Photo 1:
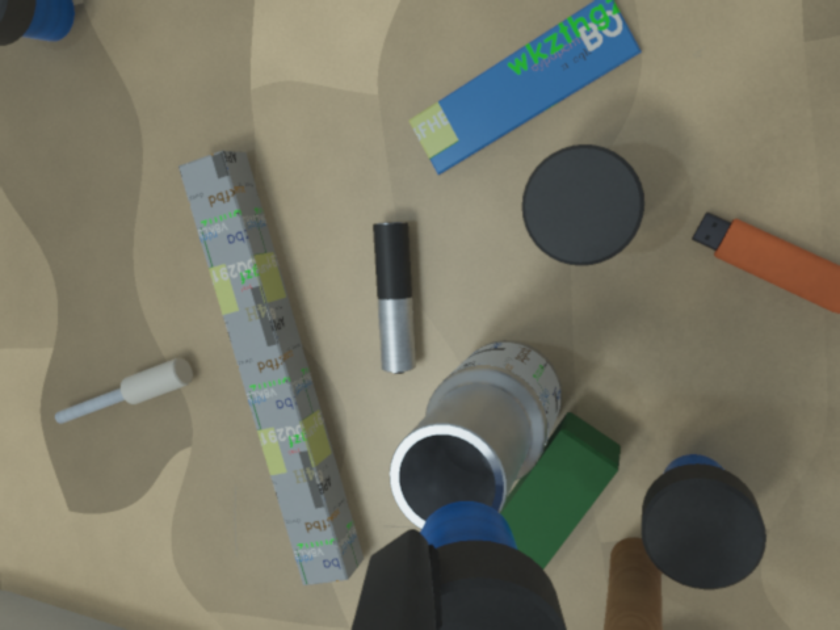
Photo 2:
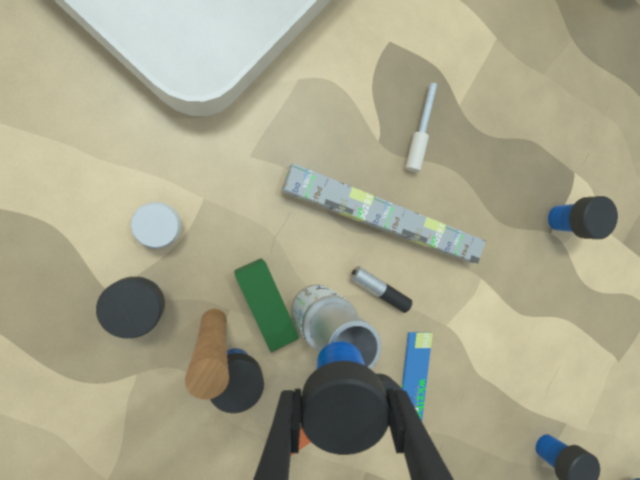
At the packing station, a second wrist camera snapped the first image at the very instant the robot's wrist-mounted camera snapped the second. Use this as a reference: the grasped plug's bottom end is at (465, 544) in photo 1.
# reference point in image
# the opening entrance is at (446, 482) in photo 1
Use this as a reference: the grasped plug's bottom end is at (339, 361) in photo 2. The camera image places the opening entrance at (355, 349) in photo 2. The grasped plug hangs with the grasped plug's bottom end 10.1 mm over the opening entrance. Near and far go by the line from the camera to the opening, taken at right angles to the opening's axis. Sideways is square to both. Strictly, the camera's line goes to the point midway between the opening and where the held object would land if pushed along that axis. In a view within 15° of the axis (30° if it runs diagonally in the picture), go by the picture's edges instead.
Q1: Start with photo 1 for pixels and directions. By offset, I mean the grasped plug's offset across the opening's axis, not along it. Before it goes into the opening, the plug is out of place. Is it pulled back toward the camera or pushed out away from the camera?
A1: Pushed out
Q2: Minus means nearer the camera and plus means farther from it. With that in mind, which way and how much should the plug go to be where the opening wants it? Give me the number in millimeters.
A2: -3.9 mm
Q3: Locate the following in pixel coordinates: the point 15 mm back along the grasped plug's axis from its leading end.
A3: (470, 591)
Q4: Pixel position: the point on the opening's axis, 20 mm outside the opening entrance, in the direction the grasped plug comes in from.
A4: (418, 522)
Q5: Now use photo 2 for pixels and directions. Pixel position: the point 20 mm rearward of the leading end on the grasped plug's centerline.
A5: (342, 393)
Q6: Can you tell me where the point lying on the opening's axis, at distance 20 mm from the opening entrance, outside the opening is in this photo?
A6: (373, 367)
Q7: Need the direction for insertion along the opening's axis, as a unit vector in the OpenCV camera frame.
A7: [-0.25, -0.08, 0.97]
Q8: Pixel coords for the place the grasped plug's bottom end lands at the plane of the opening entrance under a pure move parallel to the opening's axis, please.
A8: (332, 353)
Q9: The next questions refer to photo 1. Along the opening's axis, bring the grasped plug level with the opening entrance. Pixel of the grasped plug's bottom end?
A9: (477, 522)
